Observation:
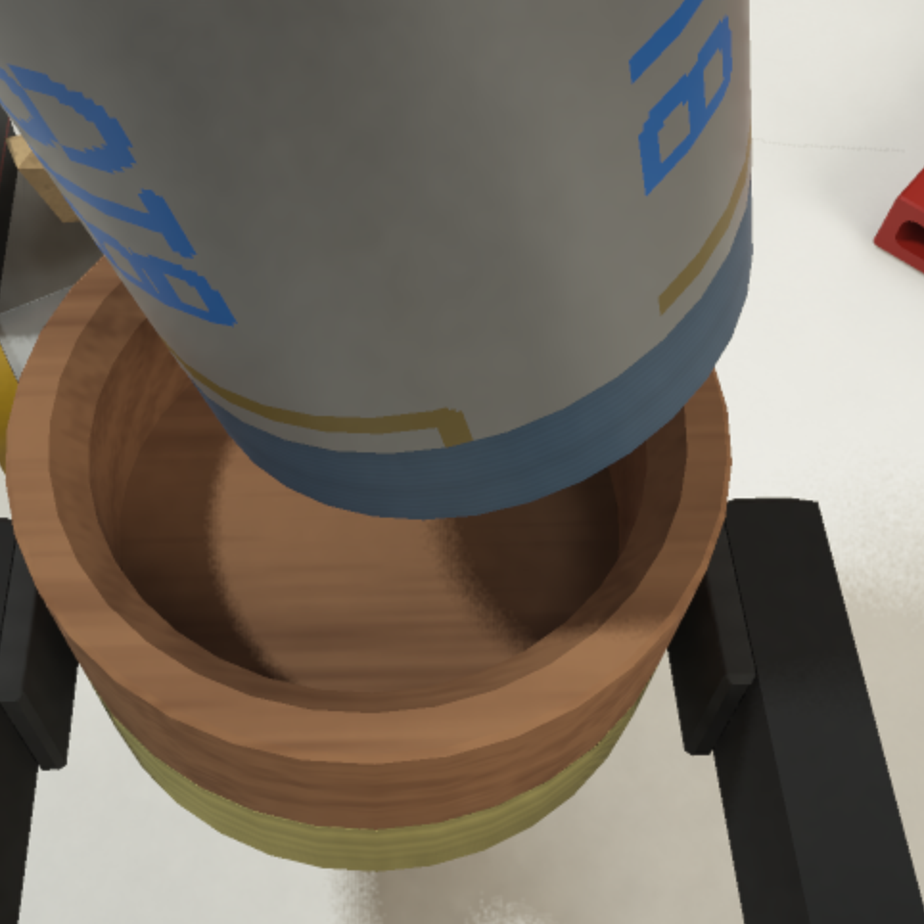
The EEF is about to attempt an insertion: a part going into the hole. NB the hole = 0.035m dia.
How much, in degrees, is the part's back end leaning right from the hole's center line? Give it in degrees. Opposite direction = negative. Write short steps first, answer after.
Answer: Leading end at (467, 301)
10 mm back along its center line: (421, 162)
If it were straight, that would be at (480, 157)
The difference has a component of 58.3 px left
At about 21.65 px/mm, that's 58.3 / 21.65 = 2.7 mm
Its back end leans asin(2.7 / 10) = 16° that way, so its leading end points right
Final answer: -16
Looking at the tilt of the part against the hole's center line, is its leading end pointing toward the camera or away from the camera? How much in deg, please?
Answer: 0°
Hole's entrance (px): (365, 414)
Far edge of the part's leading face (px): (468, 133)
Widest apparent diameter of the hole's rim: 571 px
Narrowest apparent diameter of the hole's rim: 471 px
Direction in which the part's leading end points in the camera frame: [0.29, 0.46, 0.84]
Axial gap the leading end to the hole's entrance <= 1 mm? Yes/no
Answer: No
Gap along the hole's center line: 10.8 mm
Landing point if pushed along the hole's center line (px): (456, 417)
